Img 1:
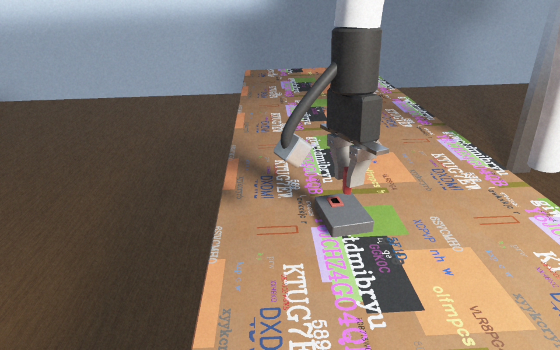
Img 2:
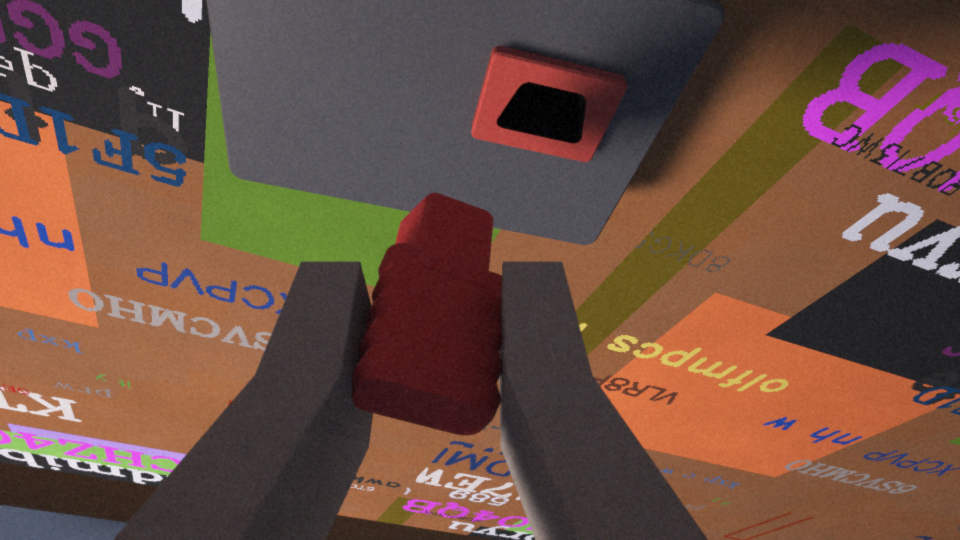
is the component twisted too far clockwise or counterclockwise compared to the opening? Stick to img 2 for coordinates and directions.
clockwise
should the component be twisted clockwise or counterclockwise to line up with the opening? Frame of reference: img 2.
counterclockwise
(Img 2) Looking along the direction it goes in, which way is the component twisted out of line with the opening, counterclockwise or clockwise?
It's twisted 9° clockwise out of line.
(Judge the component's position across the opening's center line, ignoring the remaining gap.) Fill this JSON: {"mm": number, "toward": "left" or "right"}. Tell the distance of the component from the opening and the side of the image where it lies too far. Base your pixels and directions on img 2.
{"mm": 16.0, "toward": "left"}
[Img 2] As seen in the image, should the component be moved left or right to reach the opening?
Right
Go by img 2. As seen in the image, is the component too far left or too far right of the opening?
Too far left
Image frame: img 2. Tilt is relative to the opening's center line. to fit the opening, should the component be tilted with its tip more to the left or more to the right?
left
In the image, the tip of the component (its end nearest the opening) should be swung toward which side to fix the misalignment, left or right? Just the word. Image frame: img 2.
left
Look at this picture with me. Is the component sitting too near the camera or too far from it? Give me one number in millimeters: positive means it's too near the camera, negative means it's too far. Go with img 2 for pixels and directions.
-7.5 mm
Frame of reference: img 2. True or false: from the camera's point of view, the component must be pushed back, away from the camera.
False
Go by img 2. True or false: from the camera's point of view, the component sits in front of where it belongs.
False
